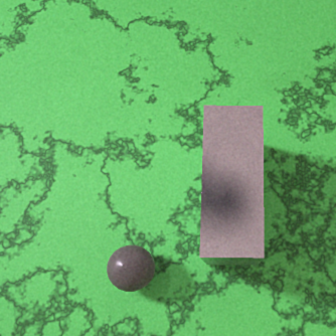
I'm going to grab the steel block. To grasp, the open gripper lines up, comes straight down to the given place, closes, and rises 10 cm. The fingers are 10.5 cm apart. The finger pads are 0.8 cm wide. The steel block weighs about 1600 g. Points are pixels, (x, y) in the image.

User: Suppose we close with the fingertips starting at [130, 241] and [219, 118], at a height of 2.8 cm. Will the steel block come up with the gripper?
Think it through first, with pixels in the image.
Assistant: Way in: clear.
The fingers overlap it by 3.0 cm from their tips.
They meet a corner or a slope.
That's too steep for friction to hold.
Answer: No
